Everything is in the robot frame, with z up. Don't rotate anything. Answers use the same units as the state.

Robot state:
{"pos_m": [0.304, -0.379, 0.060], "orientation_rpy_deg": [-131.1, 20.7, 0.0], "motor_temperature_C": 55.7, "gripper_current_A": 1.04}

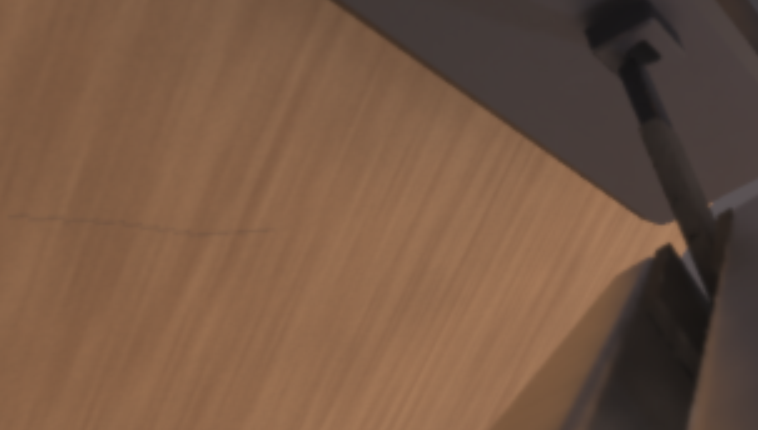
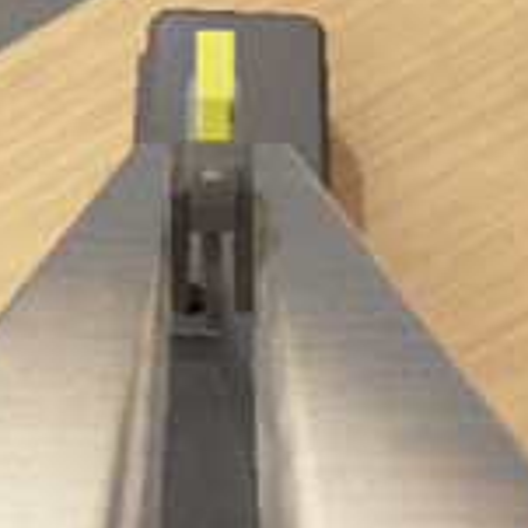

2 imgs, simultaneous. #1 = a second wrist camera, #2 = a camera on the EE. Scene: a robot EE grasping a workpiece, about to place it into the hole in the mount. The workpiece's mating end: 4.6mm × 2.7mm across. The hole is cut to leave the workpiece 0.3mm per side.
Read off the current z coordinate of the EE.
0.060 m
